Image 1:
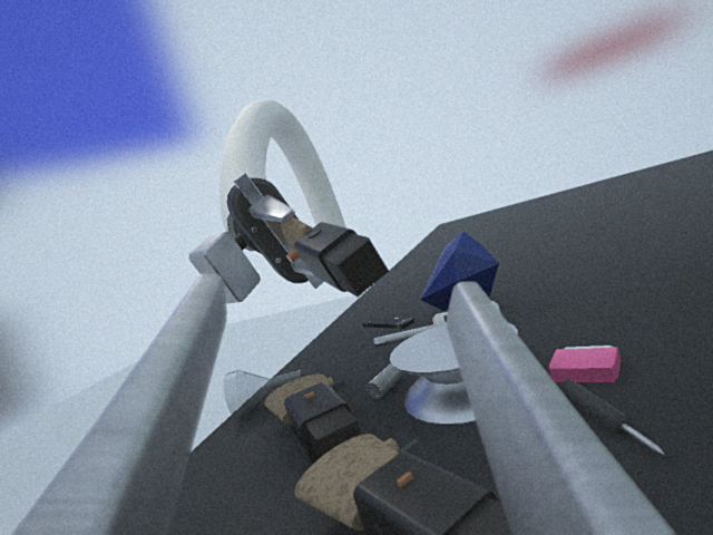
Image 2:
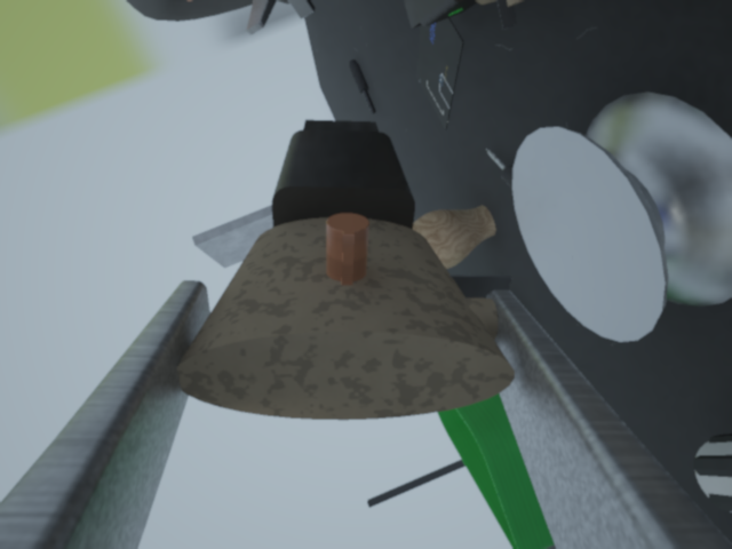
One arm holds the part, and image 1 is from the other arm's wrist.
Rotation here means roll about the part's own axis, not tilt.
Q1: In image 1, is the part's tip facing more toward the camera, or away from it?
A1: Toward

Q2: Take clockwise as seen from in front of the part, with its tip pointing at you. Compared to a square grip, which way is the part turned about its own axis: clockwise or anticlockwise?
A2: Clockwise
